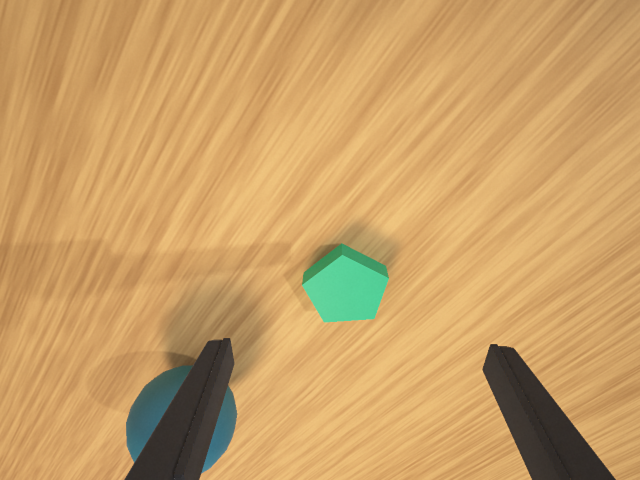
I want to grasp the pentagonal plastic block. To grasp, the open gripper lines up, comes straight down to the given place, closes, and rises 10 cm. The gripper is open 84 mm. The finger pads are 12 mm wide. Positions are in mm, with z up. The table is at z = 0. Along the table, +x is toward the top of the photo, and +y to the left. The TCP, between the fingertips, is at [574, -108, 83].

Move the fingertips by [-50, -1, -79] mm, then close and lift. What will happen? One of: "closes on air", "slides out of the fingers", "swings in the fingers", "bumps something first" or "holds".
holds
